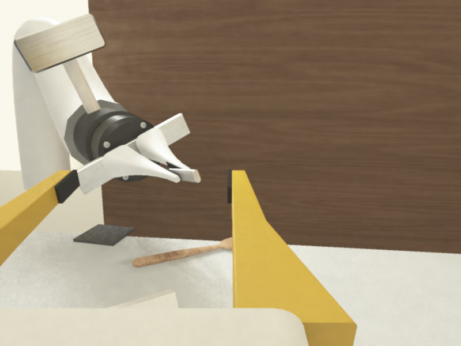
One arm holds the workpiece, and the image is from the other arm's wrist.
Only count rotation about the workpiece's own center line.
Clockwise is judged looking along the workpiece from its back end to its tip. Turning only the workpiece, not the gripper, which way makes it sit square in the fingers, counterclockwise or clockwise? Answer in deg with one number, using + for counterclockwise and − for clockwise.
-9
